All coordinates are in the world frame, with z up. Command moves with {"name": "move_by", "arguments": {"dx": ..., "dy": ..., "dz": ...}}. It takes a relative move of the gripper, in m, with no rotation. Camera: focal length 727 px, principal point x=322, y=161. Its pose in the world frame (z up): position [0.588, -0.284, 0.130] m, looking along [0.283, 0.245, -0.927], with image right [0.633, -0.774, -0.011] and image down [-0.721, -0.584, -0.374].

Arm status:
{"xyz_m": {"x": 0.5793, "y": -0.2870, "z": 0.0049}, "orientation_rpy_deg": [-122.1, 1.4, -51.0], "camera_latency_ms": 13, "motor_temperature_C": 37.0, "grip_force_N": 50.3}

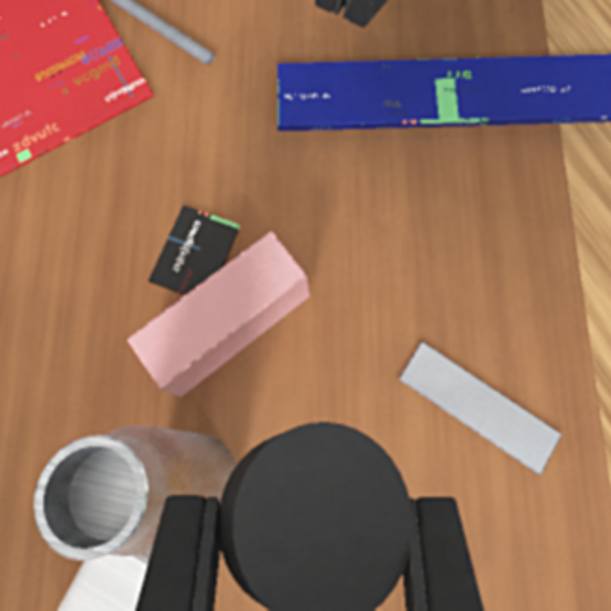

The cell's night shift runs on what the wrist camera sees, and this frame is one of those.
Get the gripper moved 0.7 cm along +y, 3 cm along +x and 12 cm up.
{"name": "move_by", "arguments": {"dx": 0.0300, "dy": 0.0070, "dz": 0.1200}}
